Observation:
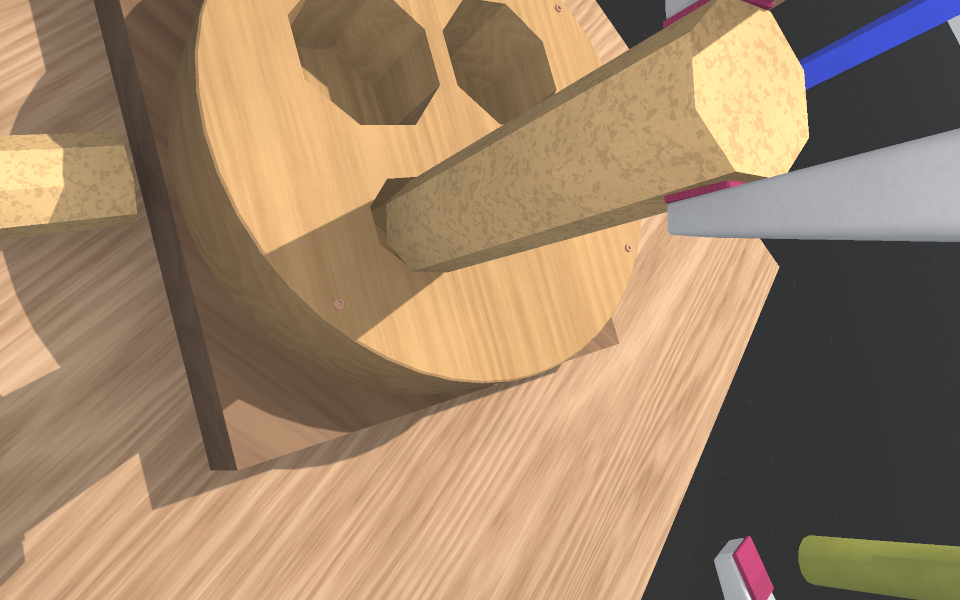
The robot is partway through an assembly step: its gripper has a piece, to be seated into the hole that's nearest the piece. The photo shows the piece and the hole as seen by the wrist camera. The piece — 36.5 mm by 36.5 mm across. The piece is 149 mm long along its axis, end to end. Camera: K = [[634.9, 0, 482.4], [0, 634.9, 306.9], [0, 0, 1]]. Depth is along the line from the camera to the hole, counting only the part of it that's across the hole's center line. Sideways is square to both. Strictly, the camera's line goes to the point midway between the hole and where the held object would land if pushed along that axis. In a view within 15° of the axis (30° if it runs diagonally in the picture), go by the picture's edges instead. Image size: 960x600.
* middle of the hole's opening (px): (415, 221)
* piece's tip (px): (428, 227)
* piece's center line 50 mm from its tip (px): (495, 198)
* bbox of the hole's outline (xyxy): [371, 176, 455, 266]
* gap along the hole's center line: 3.9 mm
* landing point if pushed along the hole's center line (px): (423, 229)
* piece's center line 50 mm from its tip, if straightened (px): (502, 182)
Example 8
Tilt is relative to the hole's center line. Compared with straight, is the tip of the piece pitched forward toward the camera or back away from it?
The tip is pitched back away from the camera.
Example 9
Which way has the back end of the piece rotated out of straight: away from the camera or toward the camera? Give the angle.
Toward the camera, 7°
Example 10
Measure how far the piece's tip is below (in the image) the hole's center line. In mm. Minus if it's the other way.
+4.8
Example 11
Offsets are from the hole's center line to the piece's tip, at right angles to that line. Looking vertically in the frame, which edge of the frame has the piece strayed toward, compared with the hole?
The bottom edge
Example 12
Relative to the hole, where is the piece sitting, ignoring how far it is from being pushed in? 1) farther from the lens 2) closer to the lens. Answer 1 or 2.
1
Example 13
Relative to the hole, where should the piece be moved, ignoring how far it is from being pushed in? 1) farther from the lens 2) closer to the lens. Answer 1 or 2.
2
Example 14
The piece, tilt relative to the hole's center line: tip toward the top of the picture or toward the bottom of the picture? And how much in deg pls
up, 4°
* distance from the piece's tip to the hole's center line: 5.0 mm
